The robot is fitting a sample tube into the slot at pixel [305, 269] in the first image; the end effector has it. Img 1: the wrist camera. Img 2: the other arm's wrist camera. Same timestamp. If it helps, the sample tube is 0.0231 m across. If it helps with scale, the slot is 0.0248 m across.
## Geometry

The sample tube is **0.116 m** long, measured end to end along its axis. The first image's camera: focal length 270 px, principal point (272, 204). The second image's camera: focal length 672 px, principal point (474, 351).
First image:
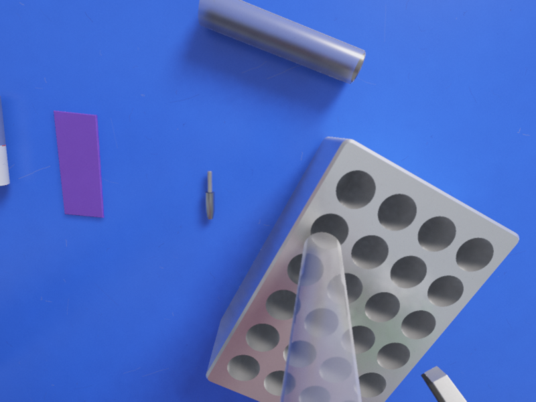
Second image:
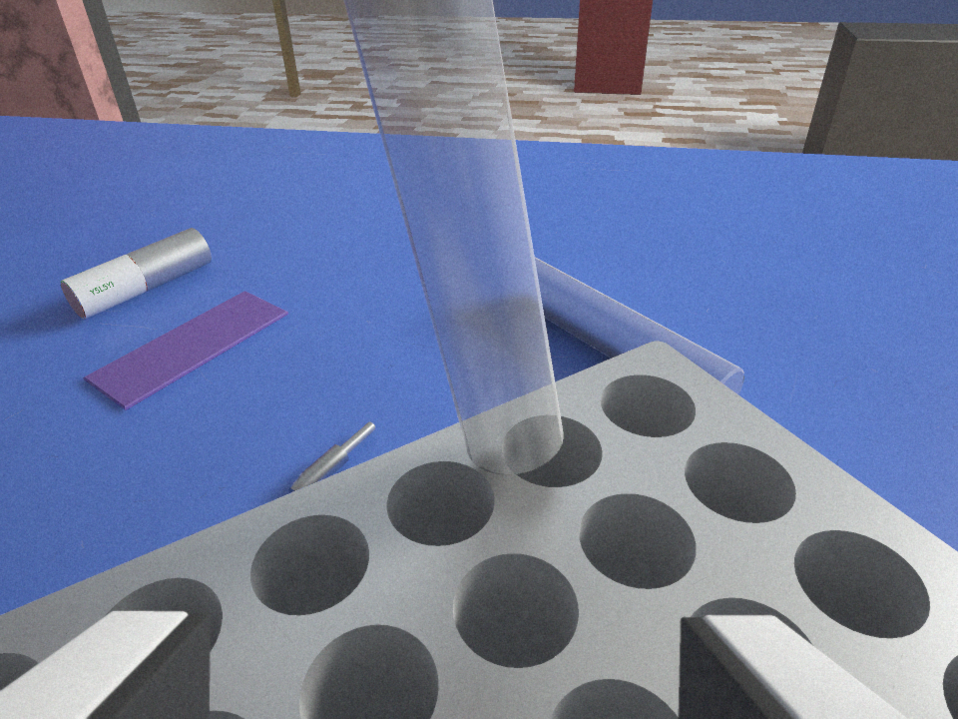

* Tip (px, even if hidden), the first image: (322, 248)
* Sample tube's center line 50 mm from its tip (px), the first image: (321, 297)
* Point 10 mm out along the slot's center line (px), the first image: (307, 277)
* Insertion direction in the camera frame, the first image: [0.00, -0.27, 0.96]
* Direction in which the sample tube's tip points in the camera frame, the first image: [0.18, -0.30, 0.94]
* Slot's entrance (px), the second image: (440, 500)
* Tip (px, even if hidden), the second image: (515, 442)
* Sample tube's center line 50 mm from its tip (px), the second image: (474, 253)
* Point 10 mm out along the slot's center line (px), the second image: (438, 471)
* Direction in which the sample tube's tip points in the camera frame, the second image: [0.20, 0.81, 0.55]
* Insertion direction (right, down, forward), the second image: [0.02, 0.79, 0.61]
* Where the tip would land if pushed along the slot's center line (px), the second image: (514, 462)
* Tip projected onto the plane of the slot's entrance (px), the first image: (320, 243)
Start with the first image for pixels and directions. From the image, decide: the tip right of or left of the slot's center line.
Right
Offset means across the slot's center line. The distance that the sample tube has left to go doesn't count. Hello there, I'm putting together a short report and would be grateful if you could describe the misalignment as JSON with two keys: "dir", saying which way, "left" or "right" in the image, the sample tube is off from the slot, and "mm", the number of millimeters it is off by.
{"dir": "right", "mm": 14.6}
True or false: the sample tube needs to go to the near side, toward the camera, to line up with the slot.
False
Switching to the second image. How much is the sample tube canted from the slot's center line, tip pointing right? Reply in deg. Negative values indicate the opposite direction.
+9.9
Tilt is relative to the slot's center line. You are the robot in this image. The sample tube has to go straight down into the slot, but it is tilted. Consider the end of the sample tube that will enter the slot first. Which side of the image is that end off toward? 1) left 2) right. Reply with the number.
2
